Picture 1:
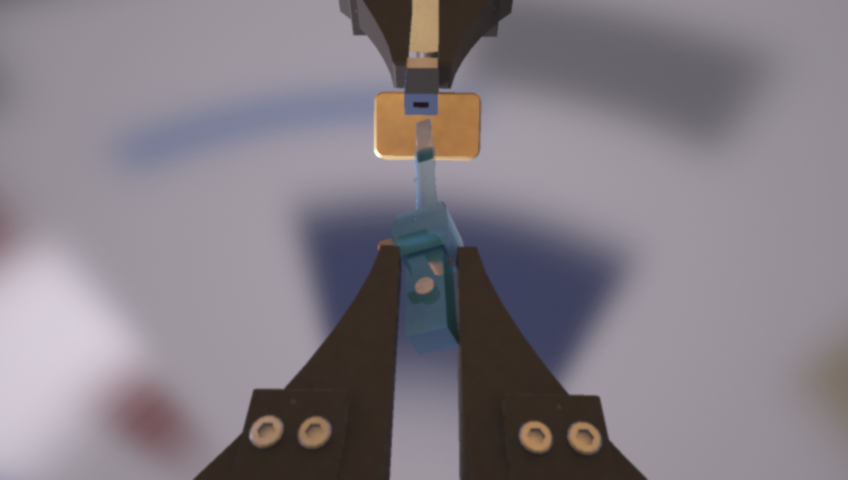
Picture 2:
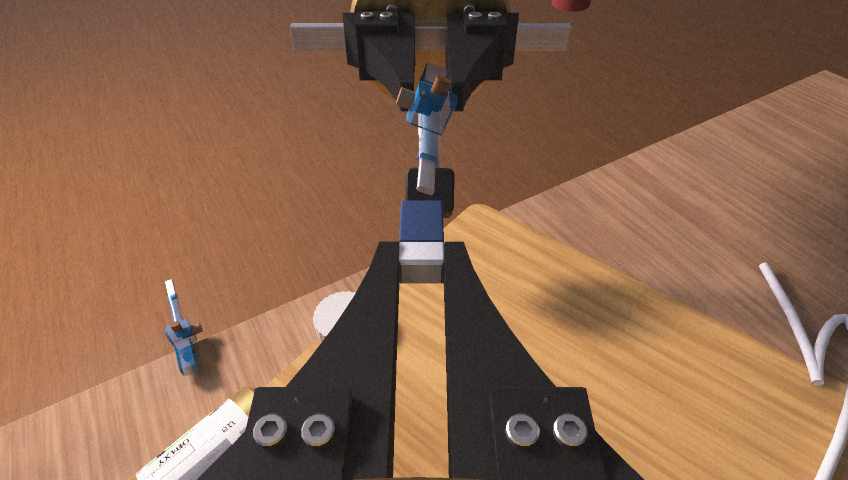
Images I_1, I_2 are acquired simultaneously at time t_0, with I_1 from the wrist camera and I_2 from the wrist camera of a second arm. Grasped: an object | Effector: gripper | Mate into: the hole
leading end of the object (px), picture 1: (423, 122)
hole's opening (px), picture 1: (421, 104)
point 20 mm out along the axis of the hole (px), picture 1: (419, 142)
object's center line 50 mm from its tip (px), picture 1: (428, 236)
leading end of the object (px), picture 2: (425, 190)
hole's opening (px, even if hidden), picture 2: (421, 212)
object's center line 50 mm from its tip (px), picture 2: (431, 109)
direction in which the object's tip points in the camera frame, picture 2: [-0.05, 0.64, -0.76]
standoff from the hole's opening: 8.0 mm
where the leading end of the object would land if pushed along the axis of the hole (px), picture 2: (425, 207)
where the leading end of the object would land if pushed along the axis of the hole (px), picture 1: (424, 108)

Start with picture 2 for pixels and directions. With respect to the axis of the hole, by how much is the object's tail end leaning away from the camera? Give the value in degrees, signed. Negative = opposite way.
0.8

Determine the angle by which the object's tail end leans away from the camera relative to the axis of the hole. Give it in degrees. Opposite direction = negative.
0.8

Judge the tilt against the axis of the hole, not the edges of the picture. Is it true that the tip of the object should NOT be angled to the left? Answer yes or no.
yes

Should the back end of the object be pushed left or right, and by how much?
Left, 2.6°

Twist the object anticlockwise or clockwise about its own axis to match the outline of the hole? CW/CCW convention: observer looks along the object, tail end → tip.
clockwise

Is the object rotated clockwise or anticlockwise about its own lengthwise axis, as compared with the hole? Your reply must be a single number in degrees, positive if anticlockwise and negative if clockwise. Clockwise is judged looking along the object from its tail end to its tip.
20.9

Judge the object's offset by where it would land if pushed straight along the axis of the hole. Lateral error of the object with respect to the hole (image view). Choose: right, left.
Right

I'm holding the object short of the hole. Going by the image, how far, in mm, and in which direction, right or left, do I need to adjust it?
1.0 mm, left

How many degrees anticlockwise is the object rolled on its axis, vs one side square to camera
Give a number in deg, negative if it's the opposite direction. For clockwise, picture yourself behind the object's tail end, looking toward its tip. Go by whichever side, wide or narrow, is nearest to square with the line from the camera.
17.4

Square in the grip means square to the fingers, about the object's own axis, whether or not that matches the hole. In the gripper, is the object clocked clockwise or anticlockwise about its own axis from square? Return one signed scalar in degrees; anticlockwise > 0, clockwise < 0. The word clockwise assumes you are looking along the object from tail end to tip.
20.9

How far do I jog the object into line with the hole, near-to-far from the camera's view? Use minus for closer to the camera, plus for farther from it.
+1.4 mm

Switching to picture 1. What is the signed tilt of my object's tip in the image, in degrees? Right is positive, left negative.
-2.6°

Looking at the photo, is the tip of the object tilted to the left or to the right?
To the left.
